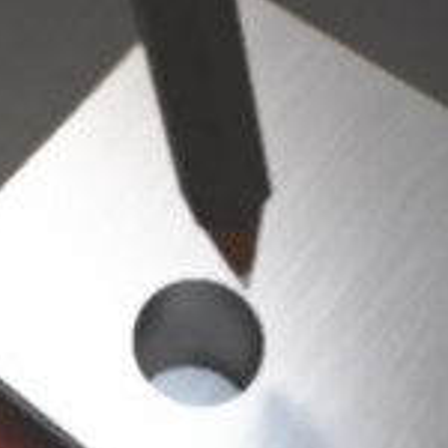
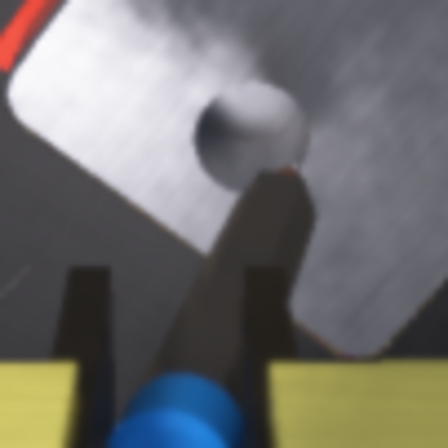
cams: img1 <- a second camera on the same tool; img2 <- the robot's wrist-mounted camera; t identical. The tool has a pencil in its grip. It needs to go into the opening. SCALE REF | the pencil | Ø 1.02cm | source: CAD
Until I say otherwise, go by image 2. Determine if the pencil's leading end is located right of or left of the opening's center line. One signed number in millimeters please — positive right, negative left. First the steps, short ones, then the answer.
Leading end at (293, 168), opening at (251, 139)
Gap along the axis ≈ 12.8 mm
Pushed straight in, it lands at (287, 138)
Its miss has a component of 35.8 px right
Scale that way ≈ 7.18 px/mm
Offset = 35.8 / 7.18 = 5.0 mm
Final answer: 5.0
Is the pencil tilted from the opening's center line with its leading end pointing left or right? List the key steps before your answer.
Leading end at (293, 168)
50 mm back along its center line: (239, 297)
If it were straight, that would be at (324, 327)
The difference has a component of 78.9 px left
At about 9.85 px/mm, that's 78.9 / 9.85 = 8.0 mm
Its back end leans asin(8.0 / 50) = 9° that way, so its leading end points right
Final answer: right
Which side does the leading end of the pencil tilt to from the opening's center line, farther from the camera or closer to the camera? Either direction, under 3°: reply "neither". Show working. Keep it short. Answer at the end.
Leading end at (293, 168)
50 mm back along its center line: (239, 297)
If it were straight, that would be at (324, 327)
The difference has a component of 40.0 px closer to the camera
At about 8.95 px/mm, that's 40.0 / 8.95 = 4.5 mm
Its back end leans asin(4.5 / 50) = 5° that way, so its leading end points farther from the camera
Final answer: farther
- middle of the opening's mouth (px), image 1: (197, 341)
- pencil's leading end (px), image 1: (246, 286)
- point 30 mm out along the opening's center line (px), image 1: (208, 208)
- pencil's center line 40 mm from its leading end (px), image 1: (197, 63)
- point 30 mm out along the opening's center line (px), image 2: (261, 215)
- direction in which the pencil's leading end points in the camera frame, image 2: [0.16, -0.38, 0.91]
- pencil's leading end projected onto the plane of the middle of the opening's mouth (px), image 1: (240, 340)
